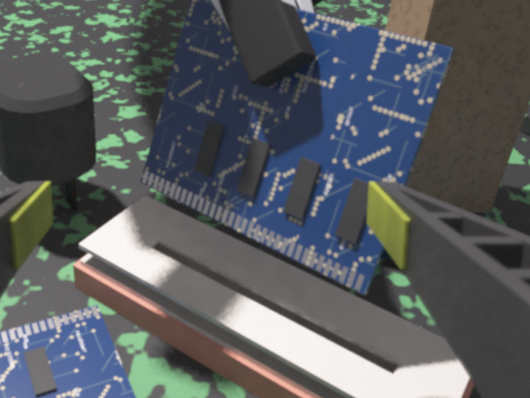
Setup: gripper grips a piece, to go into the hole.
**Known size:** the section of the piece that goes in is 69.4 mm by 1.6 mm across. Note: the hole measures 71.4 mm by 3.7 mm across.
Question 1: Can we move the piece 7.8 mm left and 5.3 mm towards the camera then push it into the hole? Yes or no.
No. That move goes the wrong way. Swing the piece's rear end 10° left and 23° towards the camera, pivoting on its leading end. Roll it 6° counterclockwise, as seen from its rear end. Move the piece 7.8 mm right and 5.3 mm towards the camera. Then slide it straight in.
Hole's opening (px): [264, 298]
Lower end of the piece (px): [240, 232]
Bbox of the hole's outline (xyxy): [150, 238, 399, 372]
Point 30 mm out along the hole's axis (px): [276, 205]
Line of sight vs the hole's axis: 45°
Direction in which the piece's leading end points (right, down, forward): [-0.28, 0.94, 0.19]
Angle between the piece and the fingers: 44°
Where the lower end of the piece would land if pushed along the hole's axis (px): [236, 280]
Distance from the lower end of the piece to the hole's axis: 9.4 mm
